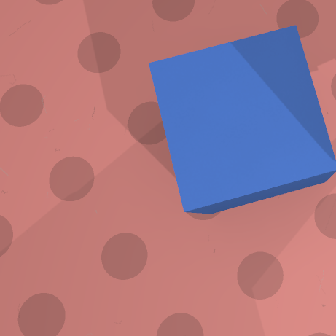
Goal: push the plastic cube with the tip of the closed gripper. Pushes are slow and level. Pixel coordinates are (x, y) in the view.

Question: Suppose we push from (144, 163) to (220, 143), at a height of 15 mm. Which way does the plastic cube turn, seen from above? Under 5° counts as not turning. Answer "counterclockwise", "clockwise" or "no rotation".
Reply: no rotation
